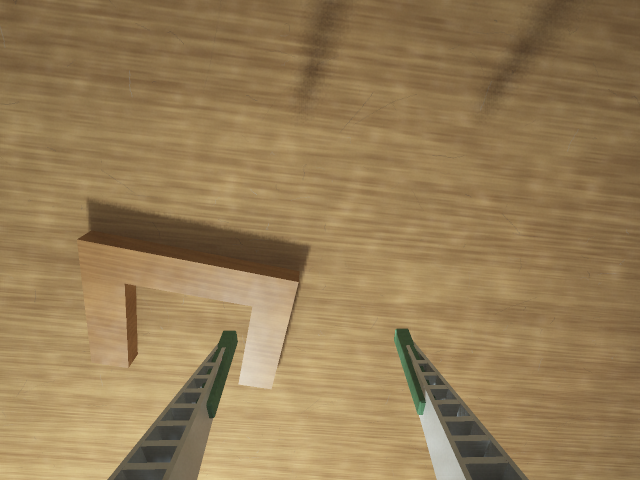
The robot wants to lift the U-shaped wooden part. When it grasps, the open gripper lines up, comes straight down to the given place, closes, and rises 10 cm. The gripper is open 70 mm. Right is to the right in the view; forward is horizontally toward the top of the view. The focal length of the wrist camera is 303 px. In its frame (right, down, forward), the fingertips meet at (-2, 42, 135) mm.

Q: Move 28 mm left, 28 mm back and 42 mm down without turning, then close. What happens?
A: The fingers miss it, and close on air.

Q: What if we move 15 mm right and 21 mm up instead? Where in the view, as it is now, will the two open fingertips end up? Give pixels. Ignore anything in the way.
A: (263, 374) and (444, 372)

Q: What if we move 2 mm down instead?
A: (238, 333) and (393, 331)

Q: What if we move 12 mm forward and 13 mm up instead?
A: (225, 336) and (405, 334)

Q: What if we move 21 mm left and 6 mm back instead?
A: (191, 345) and (345, 344)

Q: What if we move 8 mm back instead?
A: (239, 349) and (392, 347)

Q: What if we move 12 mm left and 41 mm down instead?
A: (232, 283) and (356, 282)

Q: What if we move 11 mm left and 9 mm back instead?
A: (215, 351) and (368, 349)
